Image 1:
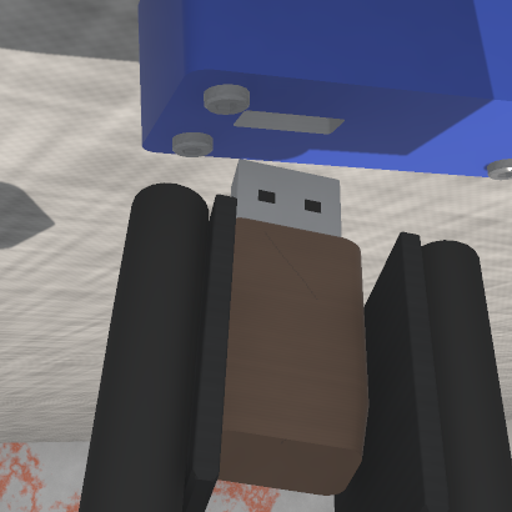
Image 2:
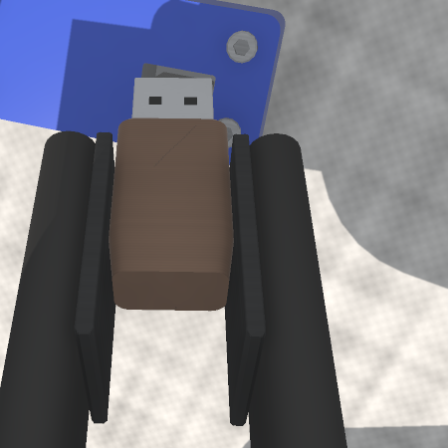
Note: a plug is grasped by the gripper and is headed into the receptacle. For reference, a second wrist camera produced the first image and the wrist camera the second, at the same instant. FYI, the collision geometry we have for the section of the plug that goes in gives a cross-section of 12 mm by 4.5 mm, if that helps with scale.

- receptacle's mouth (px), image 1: (289, 122)
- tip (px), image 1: (285, 182)
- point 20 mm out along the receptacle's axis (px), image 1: (297, 290)
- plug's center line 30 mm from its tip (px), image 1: (281, 387)
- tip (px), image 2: (173, 88)
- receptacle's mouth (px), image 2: (177, 84)
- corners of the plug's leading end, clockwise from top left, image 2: (134, 76), (212, 77), (210, 100), (135, 99)
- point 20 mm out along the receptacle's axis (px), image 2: (150, 103)
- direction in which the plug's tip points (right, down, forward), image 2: [0.02, -0.78, 0.63]
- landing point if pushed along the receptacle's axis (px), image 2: (181, 82)
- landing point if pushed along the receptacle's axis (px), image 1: (282, 123)
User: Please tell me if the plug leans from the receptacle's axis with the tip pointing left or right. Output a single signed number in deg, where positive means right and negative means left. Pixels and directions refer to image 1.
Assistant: 2
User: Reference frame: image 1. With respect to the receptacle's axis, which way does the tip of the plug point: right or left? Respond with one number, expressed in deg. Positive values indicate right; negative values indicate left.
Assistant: 2
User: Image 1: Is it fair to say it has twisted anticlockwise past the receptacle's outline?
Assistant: Yes
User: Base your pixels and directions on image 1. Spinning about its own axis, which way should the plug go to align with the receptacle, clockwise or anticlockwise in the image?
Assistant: It should go clockwise.
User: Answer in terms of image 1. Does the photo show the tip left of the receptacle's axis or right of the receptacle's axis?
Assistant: left
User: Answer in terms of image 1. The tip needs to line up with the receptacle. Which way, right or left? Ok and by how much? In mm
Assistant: right, 1 mm
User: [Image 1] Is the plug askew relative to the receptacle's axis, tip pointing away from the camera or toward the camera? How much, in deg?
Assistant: away, 32°
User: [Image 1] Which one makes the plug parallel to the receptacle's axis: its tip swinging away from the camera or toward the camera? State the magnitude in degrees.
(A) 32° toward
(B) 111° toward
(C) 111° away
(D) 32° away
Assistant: A
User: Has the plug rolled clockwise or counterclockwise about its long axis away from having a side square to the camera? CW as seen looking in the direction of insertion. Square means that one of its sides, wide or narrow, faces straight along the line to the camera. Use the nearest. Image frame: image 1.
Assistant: clockwise
